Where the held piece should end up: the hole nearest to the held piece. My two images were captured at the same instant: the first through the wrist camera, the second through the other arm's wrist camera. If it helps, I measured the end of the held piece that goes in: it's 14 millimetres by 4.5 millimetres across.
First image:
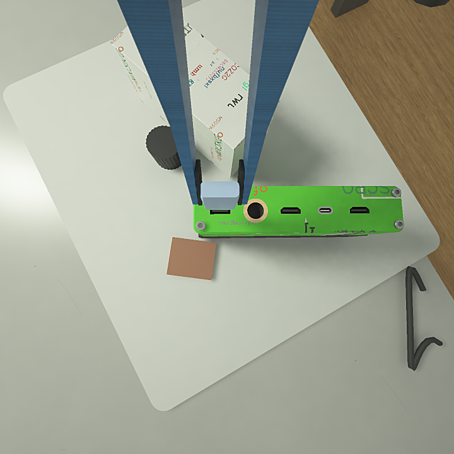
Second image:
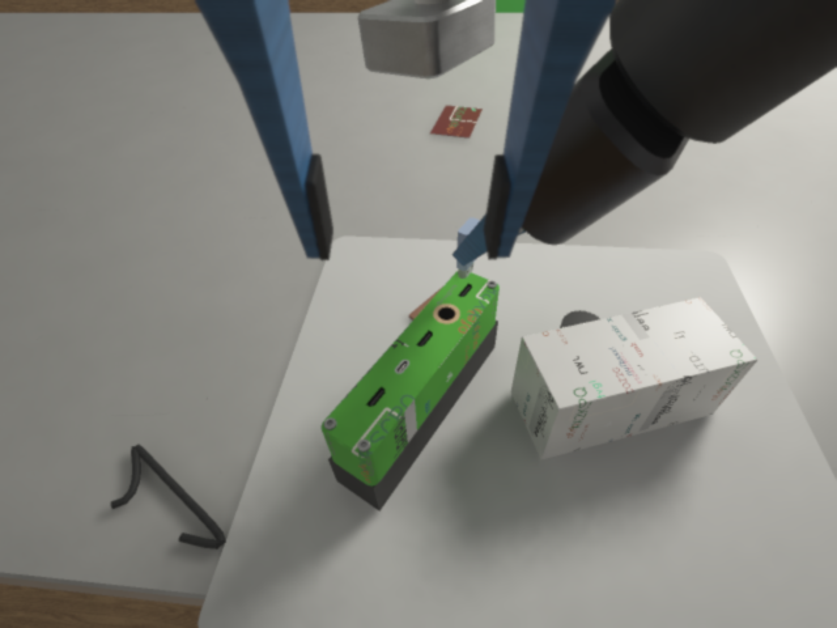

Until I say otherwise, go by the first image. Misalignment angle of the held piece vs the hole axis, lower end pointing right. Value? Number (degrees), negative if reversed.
0
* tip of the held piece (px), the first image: (220, 206)
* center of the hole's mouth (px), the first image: (220, 210)
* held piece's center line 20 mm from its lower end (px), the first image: (220, 198)
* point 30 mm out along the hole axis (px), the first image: (220, 201)
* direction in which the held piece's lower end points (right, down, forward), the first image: [-0.03, 0.09, 1.00]
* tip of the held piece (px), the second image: (466, 272)
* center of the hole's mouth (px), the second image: (465, 290)
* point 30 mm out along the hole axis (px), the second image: (467, 257)
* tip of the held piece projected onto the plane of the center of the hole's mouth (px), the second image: (465, 290)
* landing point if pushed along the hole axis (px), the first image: (220, 210)
